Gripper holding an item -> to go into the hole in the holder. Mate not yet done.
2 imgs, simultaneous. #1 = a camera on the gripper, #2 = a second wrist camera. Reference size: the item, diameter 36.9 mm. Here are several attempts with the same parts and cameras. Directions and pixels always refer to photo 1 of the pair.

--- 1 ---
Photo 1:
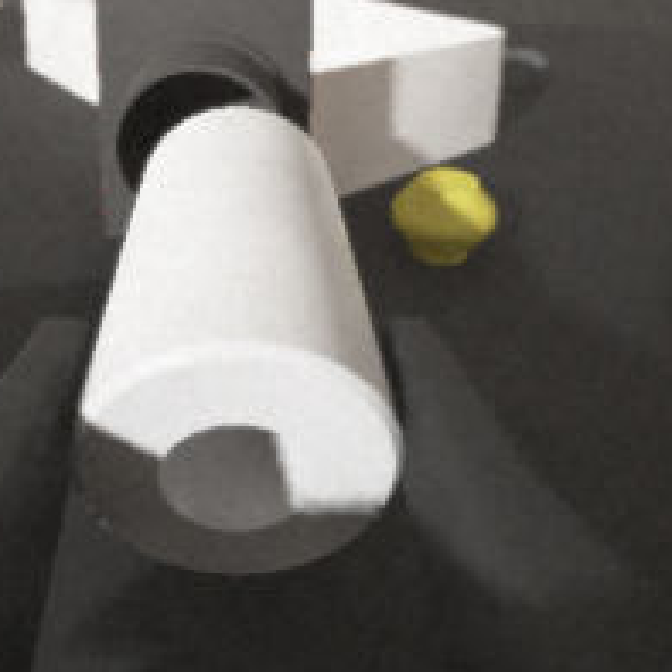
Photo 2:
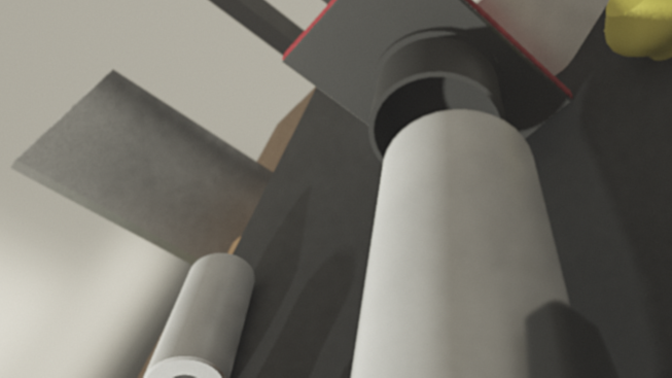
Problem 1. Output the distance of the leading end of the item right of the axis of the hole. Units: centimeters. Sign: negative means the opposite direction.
0.89
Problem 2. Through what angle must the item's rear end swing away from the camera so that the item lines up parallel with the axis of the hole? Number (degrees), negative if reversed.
0
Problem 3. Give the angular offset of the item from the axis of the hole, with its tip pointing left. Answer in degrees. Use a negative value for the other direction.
0

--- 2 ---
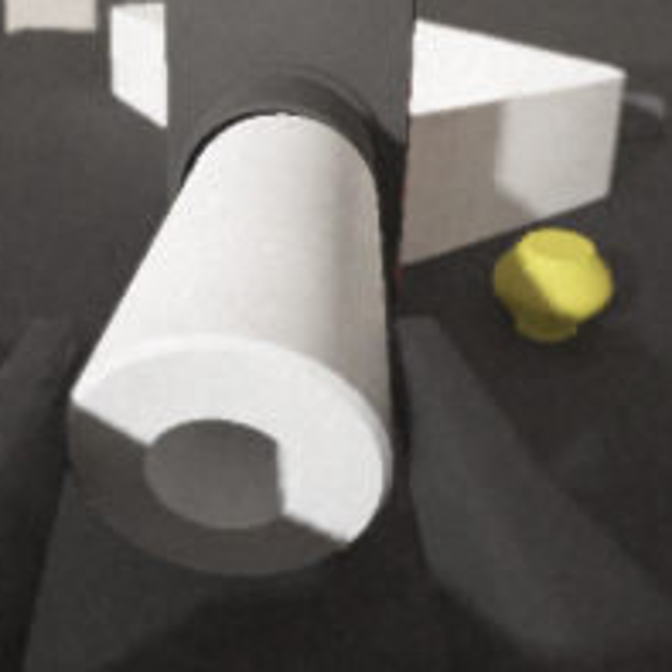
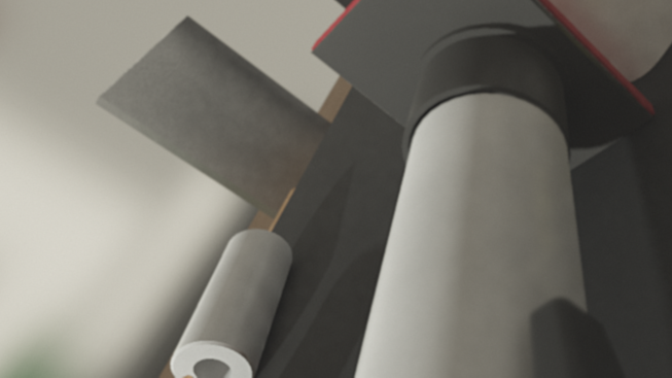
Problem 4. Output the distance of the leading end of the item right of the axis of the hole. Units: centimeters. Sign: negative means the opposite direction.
0.19
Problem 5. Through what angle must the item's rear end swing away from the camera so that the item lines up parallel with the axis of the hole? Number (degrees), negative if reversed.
-1
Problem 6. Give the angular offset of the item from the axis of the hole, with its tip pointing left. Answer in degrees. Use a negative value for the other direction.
0

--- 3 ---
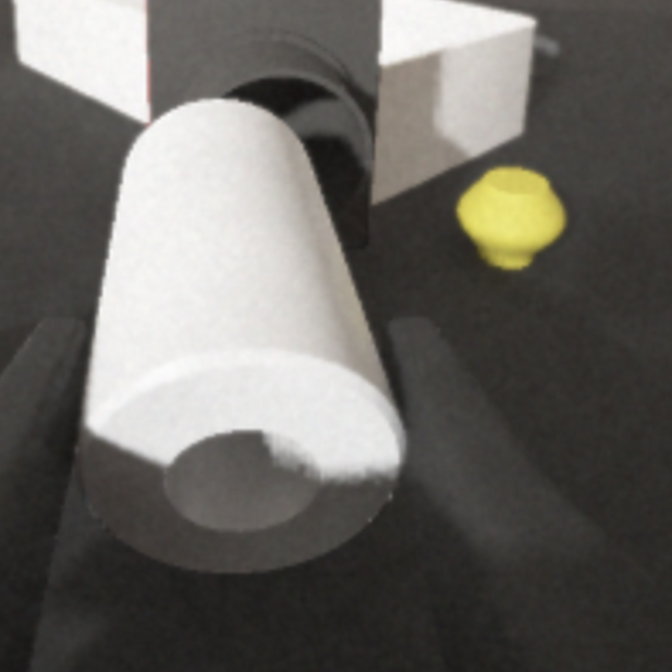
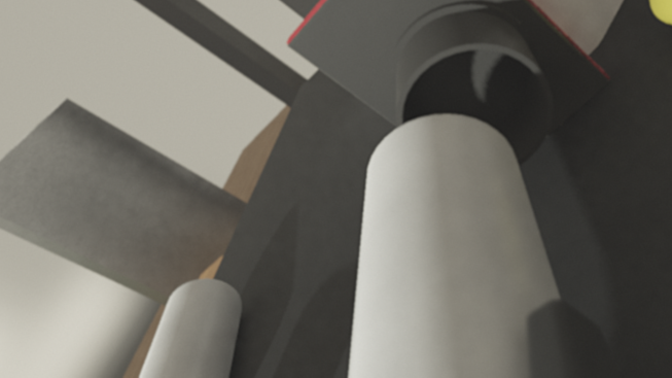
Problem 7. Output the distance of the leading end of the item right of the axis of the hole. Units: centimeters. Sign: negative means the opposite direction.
-1.30
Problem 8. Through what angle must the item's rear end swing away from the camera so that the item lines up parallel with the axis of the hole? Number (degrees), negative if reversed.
0
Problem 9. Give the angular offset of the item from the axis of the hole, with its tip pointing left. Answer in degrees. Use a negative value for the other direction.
-1

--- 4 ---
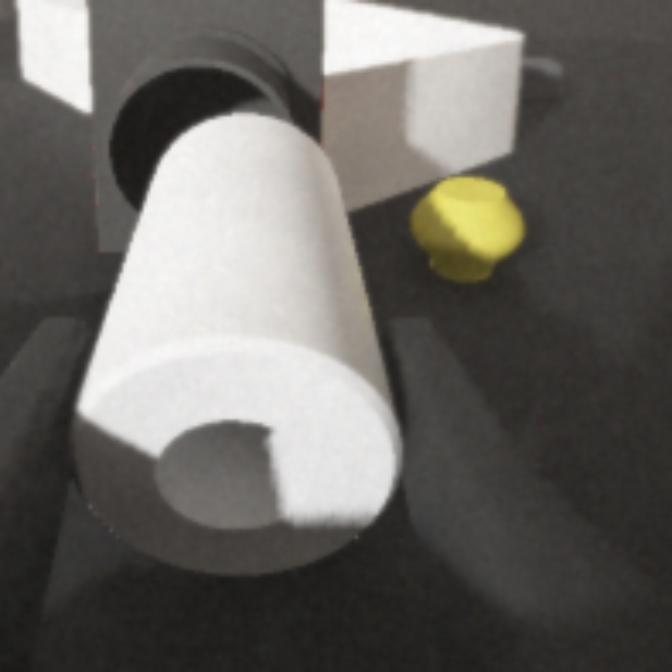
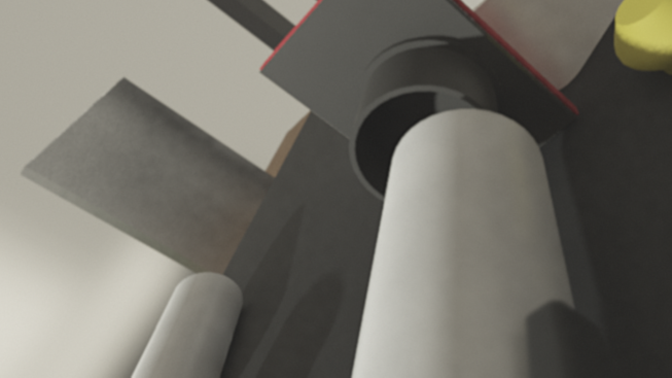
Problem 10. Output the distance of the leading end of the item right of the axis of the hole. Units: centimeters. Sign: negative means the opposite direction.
0.97
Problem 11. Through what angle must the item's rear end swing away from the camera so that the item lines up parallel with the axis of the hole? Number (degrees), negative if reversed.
0
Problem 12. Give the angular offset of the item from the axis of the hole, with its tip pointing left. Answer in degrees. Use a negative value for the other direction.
-2

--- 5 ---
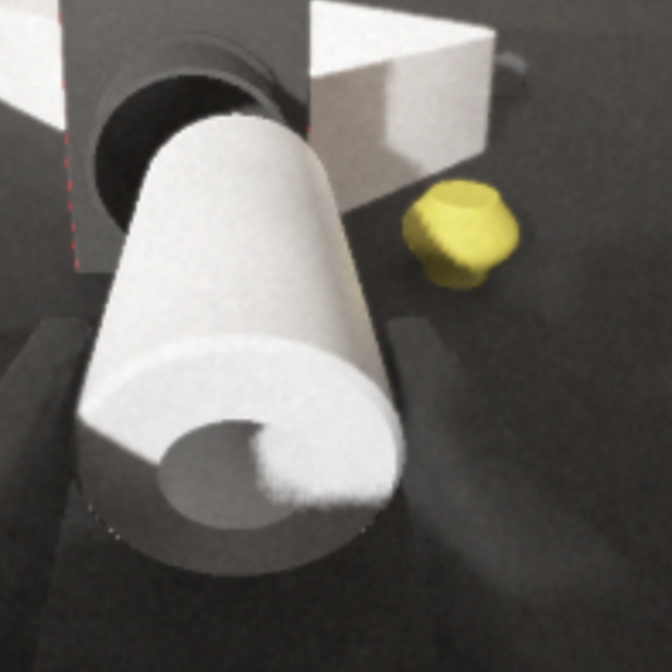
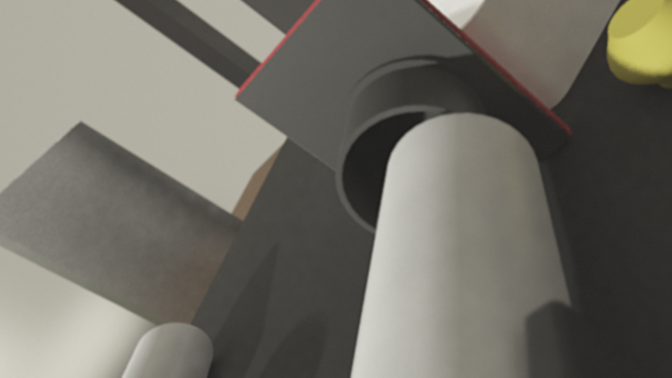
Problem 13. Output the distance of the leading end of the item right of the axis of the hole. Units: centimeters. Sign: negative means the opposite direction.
0.77
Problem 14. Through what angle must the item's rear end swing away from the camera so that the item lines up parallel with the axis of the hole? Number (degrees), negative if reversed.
1
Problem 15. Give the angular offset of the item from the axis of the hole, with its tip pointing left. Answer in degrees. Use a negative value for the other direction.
-5
